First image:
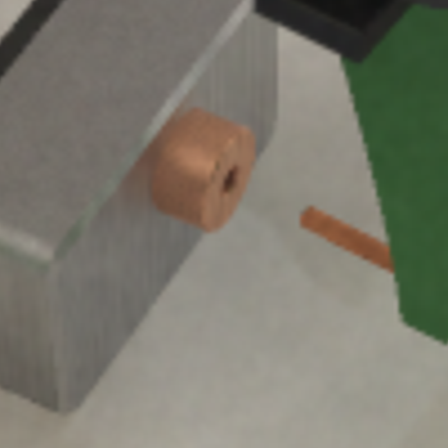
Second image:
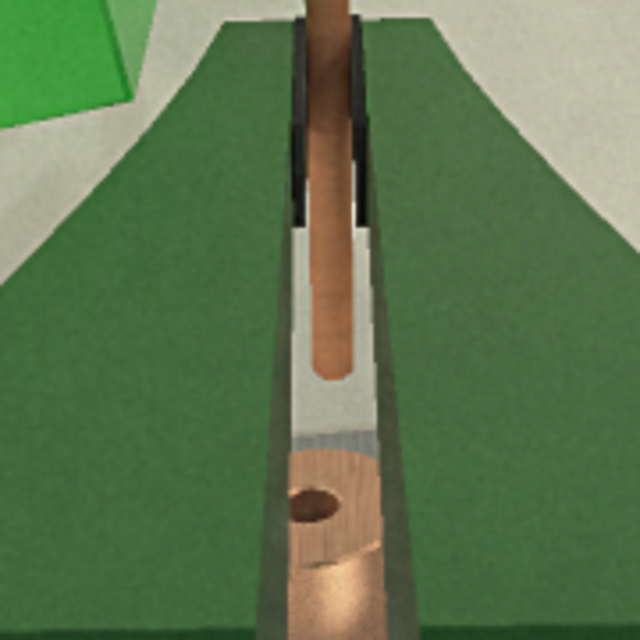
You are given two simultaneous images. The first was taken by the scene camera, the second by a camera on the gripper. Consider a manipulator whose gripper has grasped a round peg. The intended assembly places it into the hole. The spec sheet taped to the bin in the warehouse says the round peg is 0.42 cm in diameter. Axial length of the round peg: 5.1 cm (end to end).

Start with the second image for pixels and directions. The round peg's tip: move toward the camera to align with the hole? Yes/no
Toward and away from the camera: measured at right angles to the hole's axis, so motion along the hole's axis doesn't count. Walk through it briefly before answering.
The second image: leading end at [333, 373], hole at [310, 503]
The first image: leading end at [303, 215], hole at [230, 181]
Let g be the gap along the axis, d the offset away from the second image's camera, and s the offset to the right in the second image
s ≈ 3.8 mm
In the second image it looks 11.6 mm out along the axis: 0.83 g + 0.56 d - 0.01 s = 11.6
In the first image it looks 0.5 mm across the axis (down is positive): 0.56 d + 0.83 s = 0.5
Solving: g = 17.2 mm, d = -4.7 mm
So: No
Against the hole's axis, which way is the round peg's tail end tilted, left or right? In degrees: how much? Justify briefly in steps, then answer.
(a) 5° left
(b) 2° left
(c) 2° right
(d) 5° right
Leading end at [333, 373]
30 mm back along its center line: [328, 86]
If it were straight, that would be at [300, 88]
The difference has a component of 28.2 px right
At about 10.65 px/mm, that's 28.2 / 10.65 = 2.6 mm
Its tail end leans asin(2.6 / 30) = 5° that way, so its leading end points left
So: d
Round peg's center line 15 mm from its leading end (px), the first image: [374, 251]
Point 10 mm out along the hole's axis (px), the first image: [279, 201]
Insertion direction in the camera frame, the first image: [-0.89, -0.40, 0.20]
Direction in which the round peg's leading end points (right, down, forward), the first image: [-0.85, -0.47, 0.23]
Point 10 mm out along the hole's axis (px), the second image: [299, 416]
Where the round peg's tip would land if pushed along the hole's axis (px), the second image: [350, 527]
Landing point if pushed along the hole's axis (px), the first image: [219, 179]
